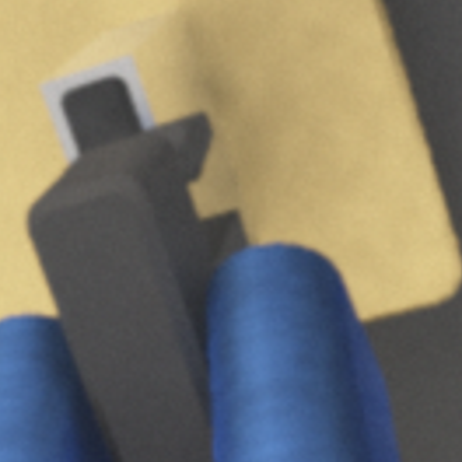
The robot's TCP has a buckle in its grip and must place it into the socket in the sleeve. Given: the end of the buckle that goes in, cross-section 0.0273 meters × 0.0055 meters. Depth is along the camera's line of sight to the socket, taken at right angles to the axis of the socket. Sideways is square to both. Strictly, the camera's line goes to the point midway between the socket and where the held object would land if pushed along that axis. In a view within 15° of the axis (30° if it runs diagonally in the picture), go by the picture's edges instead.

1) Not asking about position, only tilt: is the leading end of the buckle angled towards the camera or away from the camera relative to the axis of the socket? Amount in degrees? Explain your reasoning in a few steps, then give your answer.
Leading end at [220, 241]
30 mm back along its center line: [169, 363]
If it were straight, that would be at [175, 368]
The difference has a component of 1.5 px towards the camera
At about 12.75 px/mm, that's 1.5 / 12.75 = 0.1 mm
Its back end leans asin(0.1 / 30) = 0° that way
=> 0 deg
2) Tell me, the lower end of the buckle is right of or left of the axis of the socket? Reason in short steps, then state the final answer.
Leading end at [220, 241], socket at [139, 222]
Gap along the axis ≈ 2.1 mm
Pushed straight in, it lands at [222, 234]
Its miss has a component of 80.2 px right
Scale that way ≈ 10.51 px/mm
Offset = 80.2 / 10.51 = 7.6 mm
=> Right
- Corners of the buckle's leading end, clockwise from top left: [149, 126], [206, 109], [288, 352], [233, 366]
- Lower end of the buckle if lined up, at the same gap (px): [136, 229]
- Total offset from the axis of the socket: 8.0 mm
